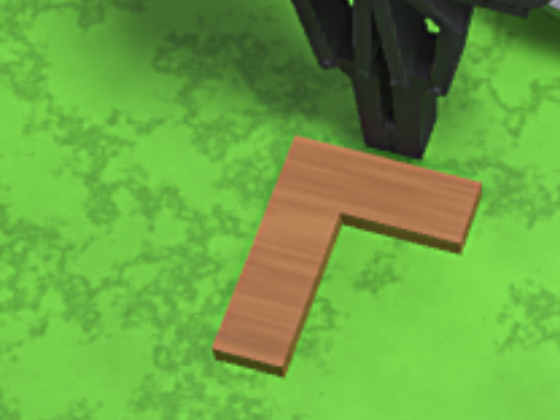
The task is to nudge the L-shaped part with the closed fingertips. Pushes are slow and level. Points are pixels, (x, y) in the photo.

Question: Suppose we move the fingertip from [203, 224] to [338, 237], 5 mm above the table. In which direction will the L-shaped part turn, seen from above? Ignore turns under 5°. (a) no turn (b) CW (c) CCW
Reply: a
